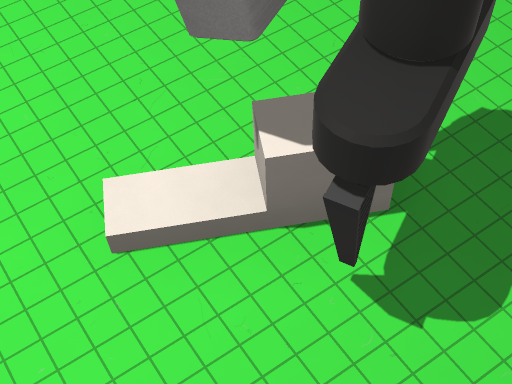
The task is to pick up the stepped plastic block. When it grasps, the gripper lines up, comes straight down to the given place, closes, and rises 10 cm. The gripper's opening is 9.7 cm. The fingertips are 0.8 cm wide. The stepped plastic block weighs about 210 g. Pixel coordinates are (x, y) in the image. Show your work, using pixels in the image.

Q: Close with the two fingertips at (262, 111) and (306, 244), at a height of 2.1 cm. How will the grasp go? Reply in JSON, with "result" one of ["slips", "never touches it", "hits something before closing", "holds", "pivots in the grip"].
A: Way in: clear.
The fingers overlap it by 4.1 cm from their tips.
Width at the pads: 3.9 cm
Once gripped, the pads press on it head-on.
Weight: about 210 g
Center of mass: (286, 169), 0.3 cm horizontally from the middle of where it's gripped
The pads can hold that.
Answer: {"result": "holds"}
